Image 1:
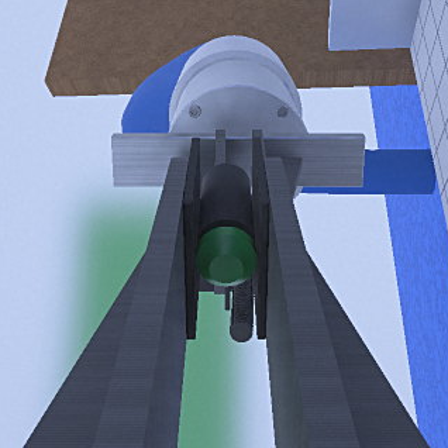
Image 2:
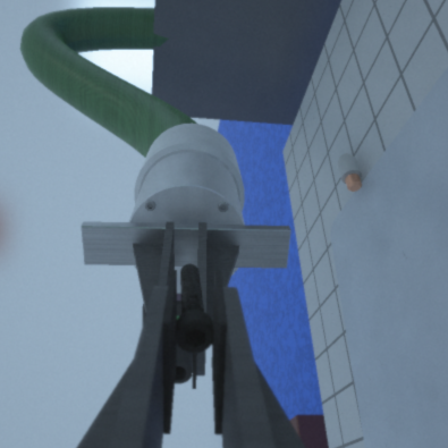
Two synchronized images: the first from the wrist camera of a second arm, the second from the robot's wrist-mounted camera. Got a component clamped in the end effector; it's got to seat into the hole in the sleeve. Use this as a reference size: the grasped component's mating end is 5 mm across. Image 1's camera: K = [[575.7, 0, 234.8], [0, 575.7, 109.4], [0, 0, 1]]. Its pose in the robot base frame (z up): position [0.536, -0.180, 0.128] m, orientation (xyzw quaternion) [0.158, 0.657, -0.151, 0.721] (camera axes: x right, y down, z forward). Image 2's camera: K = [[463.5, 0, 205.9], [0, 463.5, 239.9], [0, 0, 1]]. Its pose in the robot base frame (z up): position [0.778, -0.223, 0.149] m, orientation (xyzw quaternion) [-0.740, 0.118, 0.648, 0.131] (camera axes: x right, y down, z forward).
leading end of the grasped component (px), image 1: (241, 333)
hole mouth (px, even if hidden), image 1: (226, 184)
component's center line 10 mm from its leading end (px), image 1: (242, 304)
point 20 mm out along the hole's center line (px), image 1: (226, 141)
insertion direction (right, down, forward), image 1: [0.01, 0.34, -0.94]
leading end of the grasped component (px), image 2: (189, 271)
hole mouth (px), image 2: (177, 373)
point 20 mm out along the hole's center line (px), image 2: (174, 426)
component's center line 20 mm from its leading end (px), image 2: (192, 309)
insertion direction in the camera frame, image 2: [-0.01, -0.42, 0.91]
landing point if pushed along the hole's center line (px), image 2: (189, 267)
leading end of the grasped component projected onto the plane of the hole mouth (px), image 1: (241, 341)
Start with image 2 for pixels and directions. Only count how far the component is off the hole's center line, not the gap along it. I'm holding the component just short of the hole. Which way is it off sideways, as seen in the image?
Right.
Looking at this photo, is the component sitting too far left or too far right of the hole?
It's sitting too far right.
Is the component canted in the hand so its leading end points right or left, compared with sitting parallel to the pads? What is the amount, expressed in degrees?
3.3 degrees left
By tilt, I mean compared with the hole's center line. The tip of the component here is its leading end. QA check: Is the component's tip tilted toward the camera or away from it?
The tip is tilted 4.1° away from the camera.
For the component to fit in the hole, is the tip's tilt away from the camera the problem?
Yes
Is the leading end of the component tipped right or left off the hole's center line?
left
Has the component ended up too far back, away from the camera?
No
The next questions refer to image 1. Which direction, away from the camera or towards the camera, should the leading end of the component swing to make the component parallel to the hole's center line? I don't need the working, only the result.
away
